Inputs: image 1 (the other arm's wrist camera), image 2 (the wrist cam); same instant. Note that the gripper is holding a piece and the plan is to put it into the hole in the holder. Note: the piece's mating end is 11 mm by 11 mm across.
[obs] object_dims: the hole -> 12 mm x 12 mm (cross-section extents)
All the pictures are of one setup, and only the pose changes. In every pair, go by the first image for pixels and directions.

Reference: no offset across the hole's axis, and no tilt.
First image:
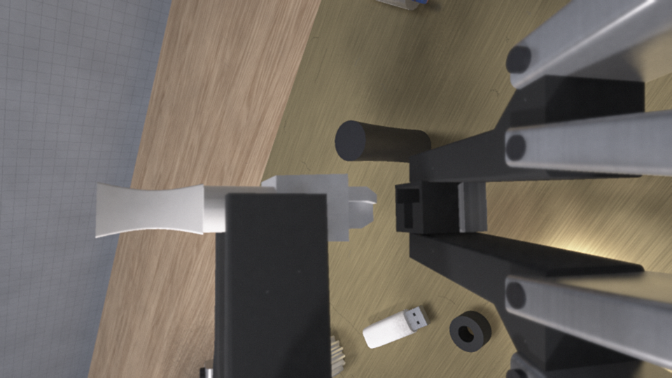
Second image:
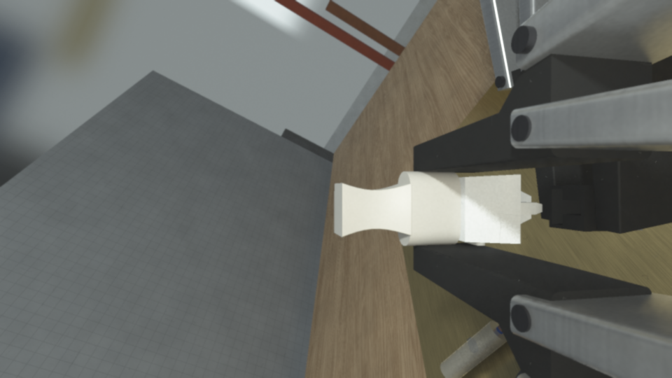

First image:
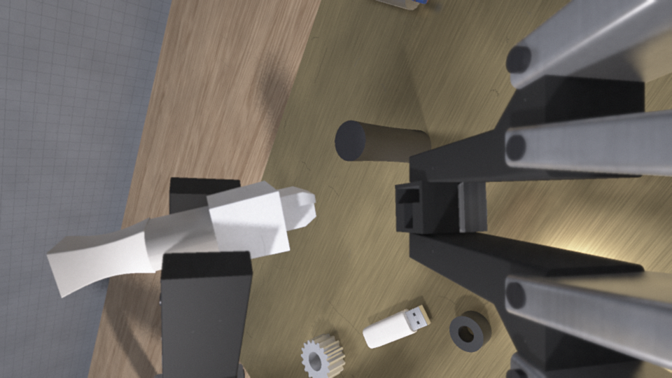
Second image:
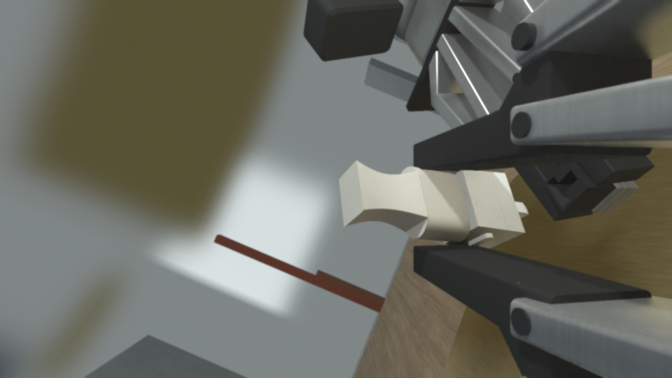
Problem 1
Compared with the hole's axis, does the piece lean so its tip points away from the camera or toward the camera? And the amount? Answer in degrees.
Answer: 3.0 deg toward
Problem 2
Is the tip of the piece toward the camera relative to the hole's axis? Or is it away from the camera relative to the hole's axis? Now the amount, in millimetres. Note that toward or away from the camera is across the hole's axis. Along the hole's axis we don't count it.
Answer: 13 mm away
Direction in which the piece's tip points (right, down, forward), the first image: [0.92, -0.22, 0.32]
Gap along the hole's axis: 25 mm
